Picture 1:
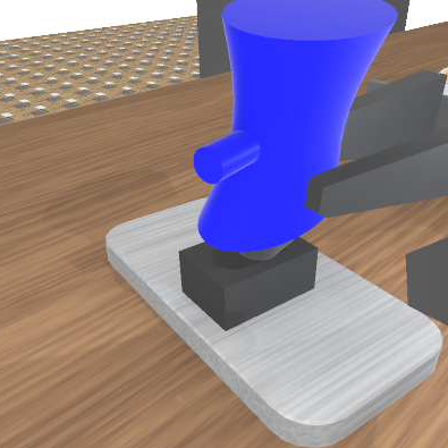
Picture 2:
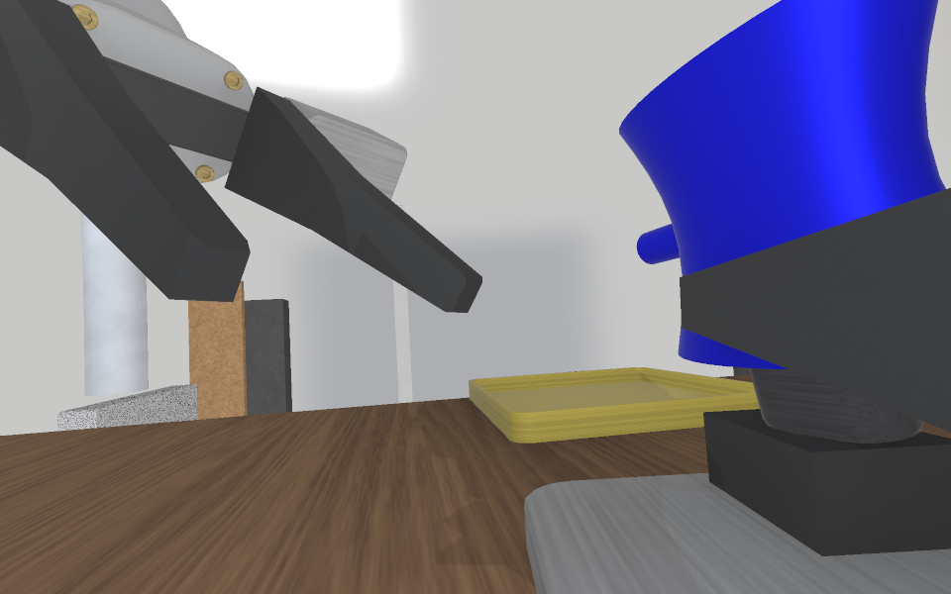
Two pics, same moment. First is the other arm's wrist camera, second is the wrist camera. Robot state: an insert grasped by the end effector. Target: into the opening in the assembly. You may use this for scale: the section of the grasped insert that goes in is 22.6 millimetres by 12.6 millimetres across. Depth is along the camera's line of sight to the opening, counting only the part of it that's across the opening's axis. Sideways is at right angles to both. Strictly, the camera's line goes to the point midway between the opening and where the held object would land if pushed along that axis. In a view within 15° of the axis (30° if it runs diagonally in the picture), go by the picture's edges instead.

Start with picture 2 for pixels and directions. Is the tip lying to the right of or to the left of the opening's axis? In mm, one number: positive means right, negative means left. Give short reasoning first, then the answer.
Tip at (835, 423), opening at (811, 424)
Gap along the axis ≈ 1.4 mm
Pushed straight in, it lands at (836, 432)
Its miss has a component of 25.1 px right
Scale that way ≈ 7.49 px/mm
Offset = 25.1 / 7.49 = 3.4 mm
Answer: 3.4
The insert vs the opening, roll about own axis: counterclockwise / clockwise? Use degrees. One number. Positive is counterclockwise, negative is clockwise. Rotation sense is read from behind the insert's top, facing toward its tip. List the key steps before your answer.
Across its tip, its midline runs from (776, 414) to (913, 435)
Matched to the opening, that would run from (791, 409) to (894, 442)
So it's rolled about 18° counterclockwise
Answer: 18
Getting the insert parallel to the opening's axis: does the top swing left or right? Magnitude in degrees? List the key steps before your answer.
Tip at (835, 423)
50 mm back along its center line: (753, 120)
If it were straight, that would be at (803, 116)
The difference has a component of 49.8 px left
At about 7.45 px/mm, that's 49.8 / 7.45 = 6.7 mm
Its top leans asin(6.7 / 50) = 8° that way, so its tip points right
Answer: 8° right
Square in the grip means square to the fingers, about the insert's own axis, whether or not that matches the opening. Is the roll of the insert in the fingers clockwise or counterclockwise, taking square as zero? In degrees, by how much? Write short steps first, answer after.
Across its tip, its midline runs from (776, 414) to (913, 435)
Square in the fingers, that would run from (792, 409) to (894, 442)
So it's rolled about 18° counterclockwise
Answer: 18° counterclockwise
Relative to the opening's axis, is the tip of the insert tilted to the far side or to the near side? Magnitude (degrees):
9° to the far side
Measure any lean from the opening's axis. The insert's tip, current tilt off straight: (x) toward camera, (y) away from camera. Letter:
y
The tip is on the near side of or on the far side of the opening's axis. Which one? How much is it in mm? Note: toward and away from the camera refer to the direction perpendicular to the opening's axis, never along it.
4.9 mm to the near side
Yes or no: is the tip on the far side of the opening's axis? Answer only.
no
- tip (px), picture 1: (265, 238)
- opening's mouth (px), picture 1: (248, 249)
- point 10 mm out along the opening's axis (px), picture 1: (249, 217)
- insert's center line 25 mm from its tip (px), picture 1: (284, 159)
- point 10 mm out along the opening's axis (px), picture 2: (805, 365)
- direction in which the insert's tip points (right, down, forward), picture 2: [0.25, 0.97, -0.02]
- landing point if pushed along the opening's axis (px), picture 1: (265, 243)
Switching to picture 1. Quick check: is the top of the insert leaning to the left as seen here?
No.
